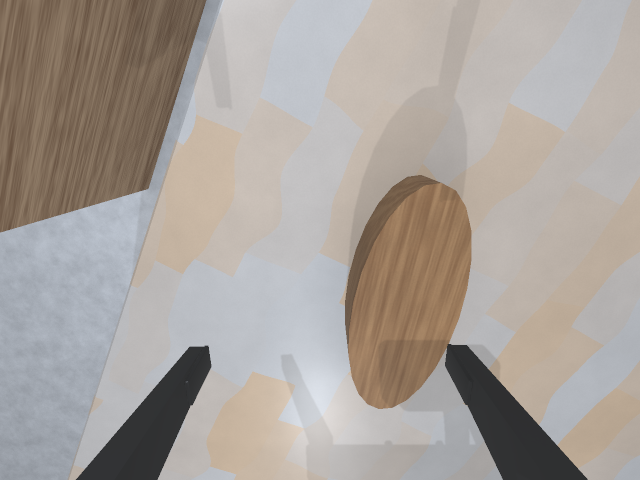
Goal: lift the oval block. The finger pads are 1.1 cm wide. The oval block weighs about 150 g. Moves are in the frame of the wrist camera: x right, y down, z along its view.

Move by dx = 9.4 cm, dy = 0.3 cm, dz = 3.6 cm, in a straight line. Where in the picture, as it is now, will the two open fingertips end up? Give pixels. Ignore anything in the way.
[405, 338] and [594, 336]

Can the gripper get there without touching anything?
Yes.

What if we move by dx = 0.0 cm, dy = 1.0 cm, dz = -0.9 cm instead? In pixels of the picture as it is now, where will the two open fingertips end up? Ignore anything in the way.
[202, 389] and [455, 389]

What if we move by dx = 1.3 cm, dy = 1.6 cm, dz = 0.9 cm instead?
[244, 384] and [466, 383]

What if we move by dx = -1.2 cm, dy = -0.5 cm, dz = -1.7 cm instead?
[164, 359] and [432, 358]

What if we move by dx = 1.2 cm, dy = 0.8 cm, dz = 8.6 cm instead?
[269, 322] and [413, 321]
